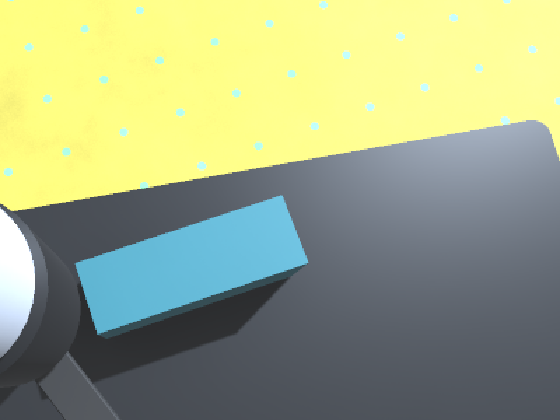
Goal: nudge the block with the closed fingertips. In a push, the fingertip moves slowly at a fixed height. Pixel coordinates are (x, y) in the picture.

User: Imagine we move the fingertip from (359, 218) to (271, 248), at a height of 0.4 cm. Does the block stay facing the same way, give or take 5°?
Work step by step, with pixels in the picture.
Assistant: In the picture, it goes mostly left.
The center of mass is at (190, 270). Projected to the push's height, it's at (189, 274).
The push's line passes through the center of mass.
Pushing left, through the center of mass, slides it with almost no turn.
Answer: Yes
